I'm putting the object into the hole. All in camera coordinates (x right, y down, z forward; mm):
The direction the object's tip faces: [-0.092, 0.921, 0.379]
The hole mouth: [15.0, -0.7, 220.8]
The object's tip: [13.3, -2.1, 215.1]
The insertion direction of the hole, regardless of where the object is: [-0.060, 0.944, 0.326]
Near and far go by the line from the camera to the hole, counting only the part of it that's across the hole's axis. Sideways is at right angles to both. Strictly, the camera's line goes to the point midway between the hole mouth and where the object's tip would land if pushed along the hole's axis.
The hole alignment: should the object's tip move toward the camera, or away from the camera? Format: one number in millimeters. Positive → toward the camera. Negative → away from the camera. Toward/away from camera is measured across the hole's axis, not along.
-5.1
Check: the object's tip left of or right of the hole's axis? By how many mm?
1.5 mm left
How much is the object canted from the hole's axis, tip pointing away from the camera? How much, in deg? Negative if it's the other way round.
+3
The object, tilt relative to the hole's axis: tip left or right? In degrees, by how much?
2° left
